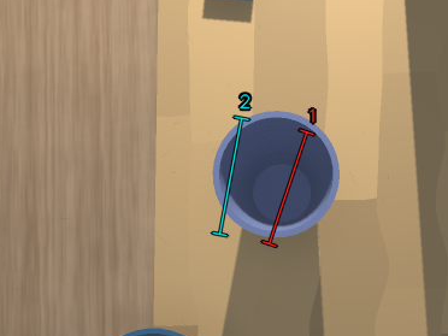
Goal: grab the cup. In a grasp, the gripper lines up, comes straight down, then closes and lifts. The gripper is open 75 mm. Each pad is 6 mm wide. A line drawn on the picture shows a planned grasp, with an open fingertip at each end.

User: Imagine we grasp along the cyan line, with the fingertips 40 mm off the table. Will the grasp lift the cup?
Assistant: No
